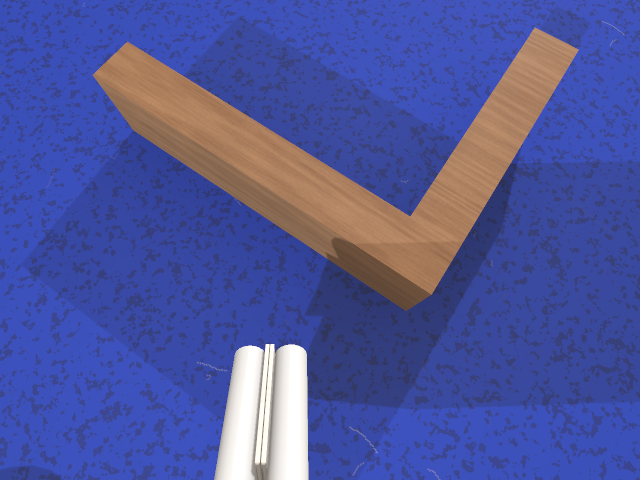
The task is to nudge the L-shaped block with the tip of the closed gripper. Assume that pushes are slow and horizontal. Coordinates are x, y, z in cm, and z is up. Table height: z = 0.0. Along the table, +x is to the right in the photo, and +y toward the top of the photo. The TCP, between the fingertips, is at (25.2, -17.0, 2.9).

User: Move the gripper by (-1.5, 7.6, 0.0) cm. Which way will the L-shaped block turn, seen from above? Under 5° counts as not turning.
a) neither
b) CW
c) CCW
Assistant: b
